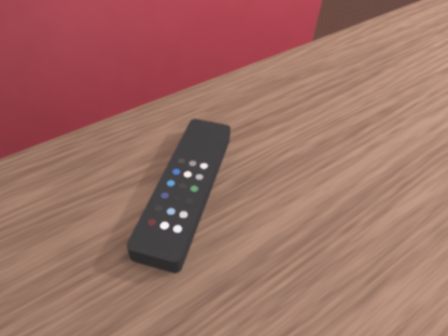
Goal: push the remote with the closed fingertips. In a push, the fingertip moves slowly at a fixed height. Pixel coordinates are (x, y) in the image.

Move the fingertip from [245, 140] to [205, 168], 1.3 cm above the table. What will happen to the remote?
It slides, and turns counterclockwise by about 15° (seen from above).
